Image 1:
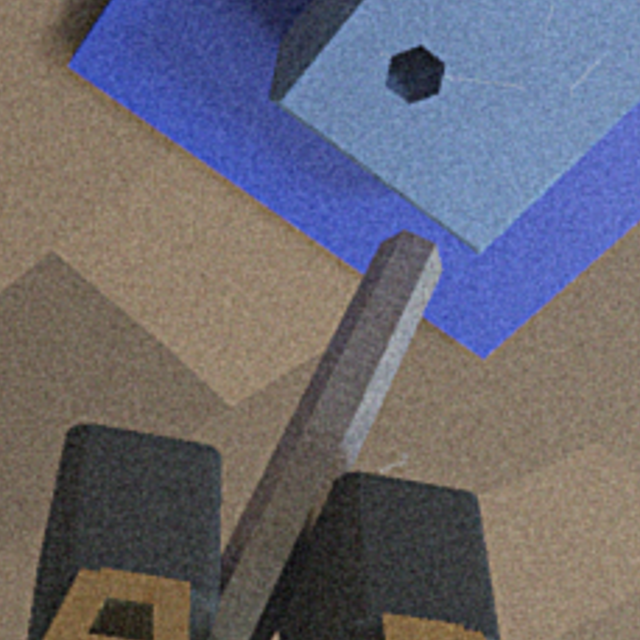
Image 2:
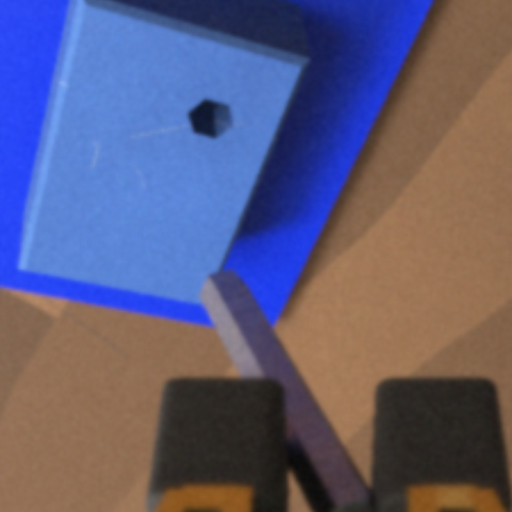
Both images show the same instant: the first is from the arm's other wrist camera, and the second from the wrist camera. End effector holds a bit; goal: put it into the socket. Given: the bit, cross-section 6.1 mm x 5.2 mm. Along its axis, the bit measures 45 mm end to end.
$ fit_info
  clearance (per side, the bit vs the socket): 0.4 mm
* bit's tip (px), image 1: (412, 253)
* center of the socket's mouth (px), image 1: (415, 75)
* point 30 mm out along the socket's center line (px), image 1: (412, 223)
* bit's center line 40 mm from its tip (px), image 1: (240, 608)
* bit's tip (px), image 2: (222, 288)
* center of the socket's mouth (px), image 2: (210, 119)
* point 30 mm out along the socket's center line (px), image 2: (221, 262)
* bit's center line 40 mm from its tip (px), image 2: (337, 493)
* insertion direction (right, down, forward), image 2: [-0.11, -0.78, 0.62]
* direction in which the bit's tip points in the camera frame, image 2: [-0.34, -0.57, 0.74]
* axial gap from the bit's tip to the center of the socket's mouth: 34.8 mm
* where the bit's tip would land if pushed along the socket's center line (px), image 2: (209, 118)
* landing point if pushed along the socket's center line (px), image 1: (416, 76)

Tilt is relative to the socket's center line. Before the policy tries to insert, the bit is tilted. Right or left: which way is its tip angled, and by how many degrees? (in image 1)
Right, 17 degrees

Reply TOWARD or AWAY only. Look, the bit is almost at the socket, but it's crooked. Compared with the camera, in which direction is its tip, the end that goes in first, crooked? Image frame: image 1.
TOWARD

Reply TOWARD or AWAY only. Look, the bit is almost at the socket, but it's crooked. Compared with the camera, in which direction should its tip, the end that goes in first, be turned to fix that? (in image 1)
AWAY

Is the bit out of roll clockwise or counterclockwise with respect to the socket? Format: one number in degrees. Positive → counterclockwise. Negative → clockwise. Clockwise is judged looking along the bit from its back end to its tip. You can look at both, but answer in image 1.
22

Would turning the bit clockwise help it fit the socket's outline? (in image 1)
Yes.

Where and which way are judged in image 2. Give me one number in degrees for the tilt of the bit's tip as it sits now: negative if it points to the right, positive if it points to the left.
+13°

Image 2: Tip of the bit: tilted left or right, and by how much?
Left by 13°

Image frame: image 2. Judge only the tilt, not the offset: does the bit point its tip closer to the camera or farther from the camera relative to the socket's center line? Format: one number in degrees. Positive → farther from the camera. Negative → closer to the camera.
14

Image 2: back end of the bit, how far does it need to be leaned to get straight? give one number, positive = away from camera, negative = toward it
+14°
